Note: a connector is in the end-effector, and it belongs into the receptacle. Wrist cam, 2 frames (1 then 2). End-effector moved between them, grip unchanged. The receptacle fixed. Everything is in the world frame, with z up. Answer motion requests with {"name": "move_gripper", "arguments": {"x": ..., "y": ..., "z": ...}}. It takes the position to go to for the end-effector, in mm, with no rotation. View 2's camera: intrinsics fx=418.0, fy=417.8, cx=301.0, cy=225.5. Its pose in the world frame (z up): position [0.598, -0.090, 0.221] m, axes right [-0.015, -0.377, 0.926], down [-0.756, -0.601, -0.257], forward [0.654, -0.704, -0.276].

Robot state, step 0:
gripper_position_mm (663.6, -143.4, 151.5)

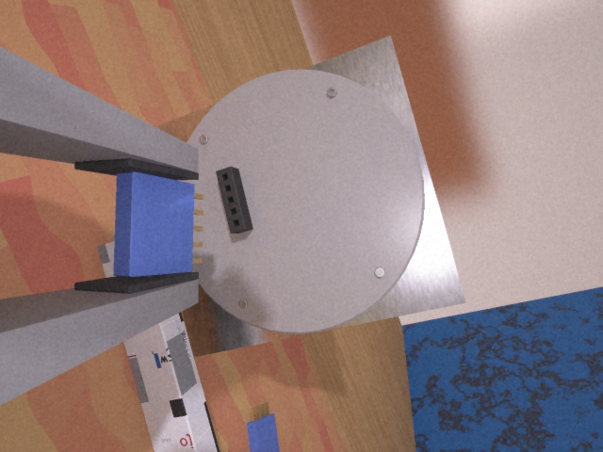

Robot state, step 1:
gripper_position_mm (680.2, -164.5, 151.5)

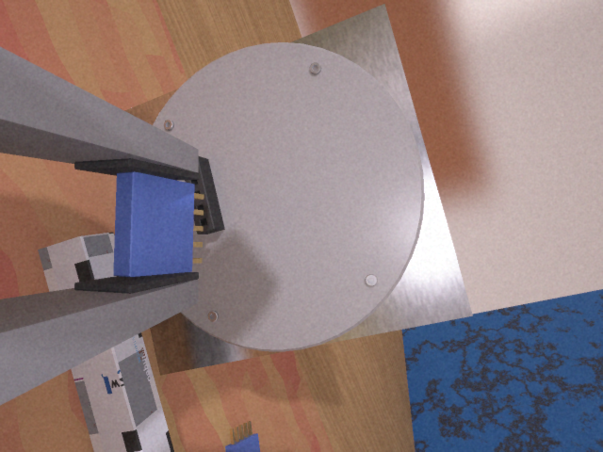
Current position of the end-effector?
(680.2, -164.5, 151.5)

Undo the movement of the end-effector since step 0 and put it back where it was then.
{"name": "move_gripper", "arguments": {"x": 663.6, "y": -143.4, "z": 151.5}}

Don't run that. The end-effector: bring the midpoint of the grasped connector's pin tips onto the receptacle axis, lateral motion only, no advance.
{"name": "move_gripper", "arguments": {"x": 691.6, "y": -155.6, "z": 144.5}}
